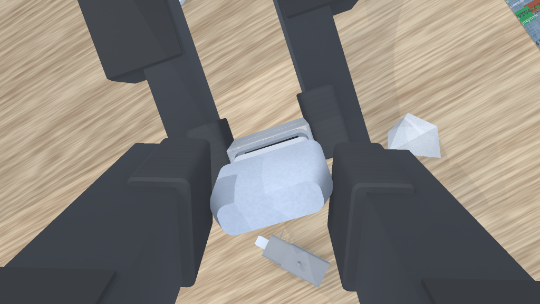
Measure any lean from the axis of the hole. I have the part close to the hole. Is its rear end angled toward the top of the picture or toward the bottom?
Bottom
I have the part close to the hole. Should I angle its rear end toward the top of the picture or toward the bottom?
Top
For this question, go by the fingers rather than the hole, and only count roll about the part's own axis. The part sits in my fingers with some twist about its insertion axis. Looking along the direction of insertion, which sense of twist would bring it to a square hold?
Clockwise
